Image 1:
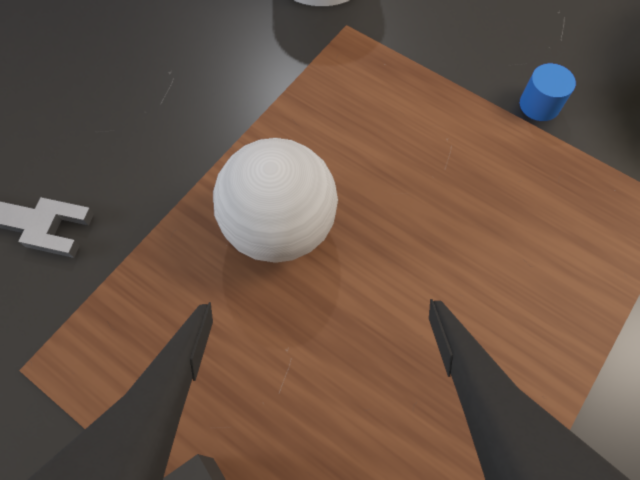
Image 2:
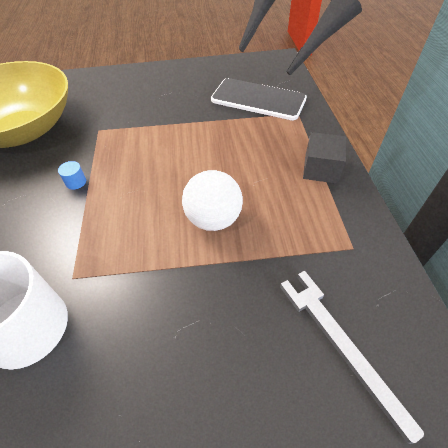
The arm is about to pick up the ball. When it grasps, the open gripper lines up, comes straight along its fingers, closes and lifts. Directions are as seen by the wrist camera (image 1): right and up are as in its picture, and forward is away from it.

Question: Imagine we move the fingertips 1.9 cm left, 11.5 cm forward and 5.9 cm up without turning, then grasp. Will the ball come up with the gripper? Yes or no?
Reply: No

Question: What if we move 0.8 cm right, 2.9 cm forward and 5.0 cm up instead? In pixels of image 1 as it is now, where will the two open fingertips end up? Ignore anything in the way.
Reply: (253, 154) and (436, 151)

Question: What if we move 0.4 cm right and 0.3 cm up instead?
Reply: (227, 300) and (444, 297)

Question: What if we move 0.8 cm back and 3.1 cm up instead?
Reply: (206, 202) and (435, 199)

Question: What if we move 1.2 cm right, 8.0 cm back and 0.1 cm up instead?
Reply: (185, 375) and (624, 369)

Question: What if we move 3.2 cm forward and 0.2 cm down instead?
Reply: (230, 304) and (410, 302)
